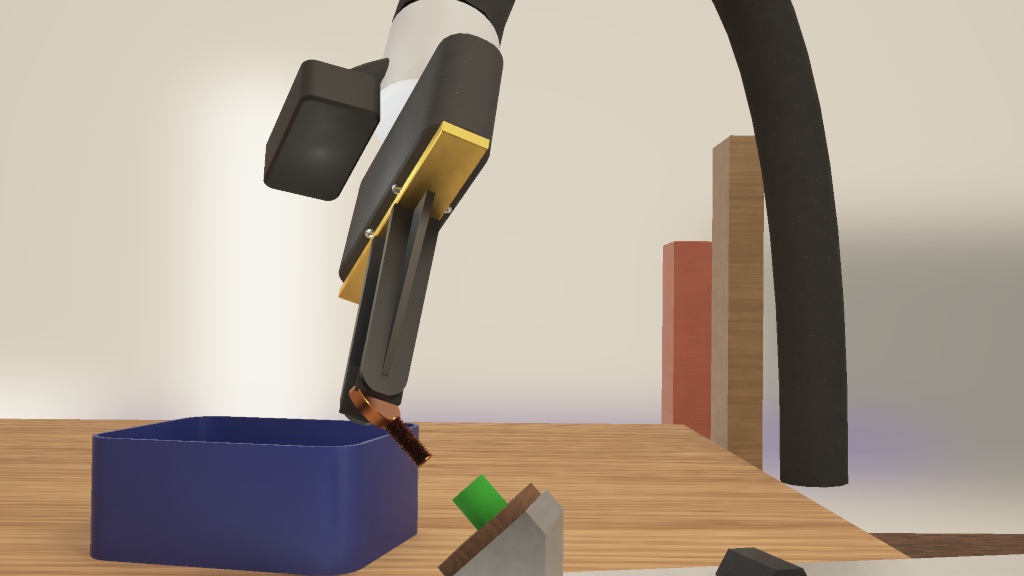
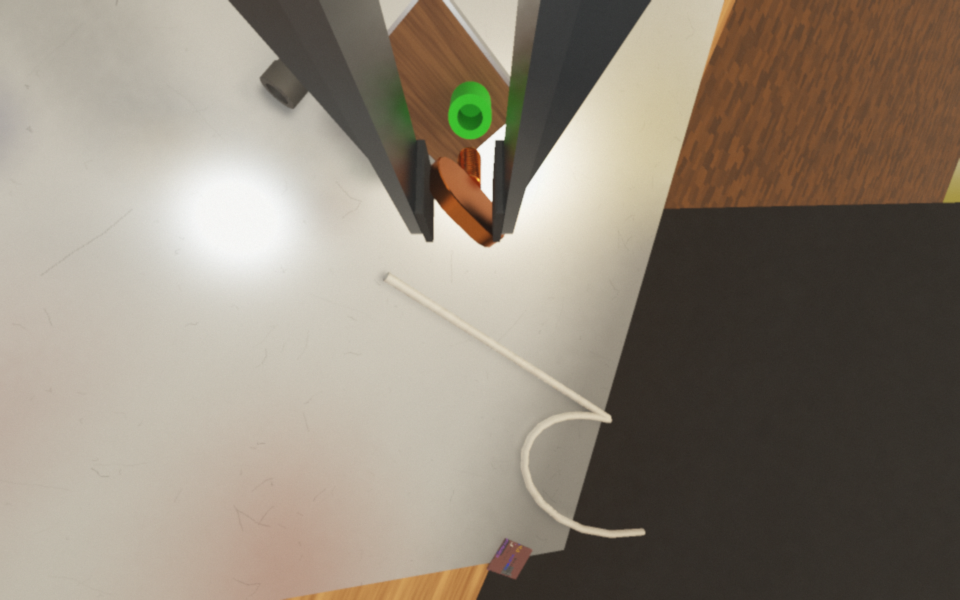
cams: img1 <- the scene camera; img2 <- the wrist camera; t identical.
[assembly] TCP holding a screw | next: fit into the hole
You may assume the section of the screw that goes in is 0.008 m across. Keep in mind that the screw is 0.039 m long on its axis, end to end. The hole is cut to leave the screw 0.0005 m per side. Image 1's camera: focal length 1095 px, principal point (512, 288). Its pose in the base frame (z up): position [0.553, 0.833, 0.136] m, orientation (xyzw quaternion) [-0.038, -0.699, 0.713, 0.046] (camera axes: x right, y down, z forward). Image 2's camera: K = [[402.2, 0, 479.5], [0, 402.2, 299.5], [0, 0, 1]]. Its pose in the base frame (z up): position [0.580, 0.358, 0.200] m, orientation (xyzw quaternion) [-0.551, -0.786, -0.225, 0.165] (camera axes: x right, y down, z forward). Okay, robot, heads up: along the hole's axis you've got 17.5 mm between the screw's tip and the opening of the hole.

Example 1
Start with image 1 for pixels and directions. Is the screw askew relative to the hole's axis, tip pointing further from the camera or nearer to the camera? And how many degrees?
0°

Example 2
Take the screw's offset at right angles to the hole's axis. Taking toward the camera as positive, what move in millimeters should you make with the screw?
-3.9 mm

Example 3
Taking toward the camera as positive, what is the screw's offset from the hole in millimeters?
3.9 mm

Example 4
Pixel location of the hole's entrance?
(467, 487)

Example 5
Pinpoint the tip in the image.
(425, 462)

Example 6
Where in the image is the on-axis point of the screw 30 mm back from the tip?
(374, 402)

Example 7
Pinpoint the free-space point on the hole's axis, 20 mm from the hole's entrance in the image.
(433, 447)

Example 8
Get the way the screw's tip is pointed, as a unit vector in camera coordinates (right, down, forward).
[0.66, 0.74, -0.13]

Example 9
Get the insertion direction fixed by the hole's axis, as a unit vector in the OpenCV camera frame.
[0.66, 0.74, -0.13]

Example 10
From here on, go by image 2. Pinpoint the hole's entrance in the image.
(470, 117)

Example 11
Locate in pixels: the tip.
(469, 158)

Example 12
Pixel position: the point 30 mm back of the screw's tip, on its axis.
(467, 204)

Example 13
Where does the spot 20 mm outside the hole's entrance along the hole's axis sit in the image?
(468, 139)

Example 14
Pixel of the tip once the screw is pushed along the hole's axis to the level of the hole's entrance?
(470, 137)

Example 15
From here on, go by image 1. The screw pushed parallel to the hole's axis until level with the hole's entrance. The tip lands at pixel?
(455, 497)

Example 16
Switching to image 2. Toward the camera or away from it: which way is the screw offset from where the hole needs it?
Away
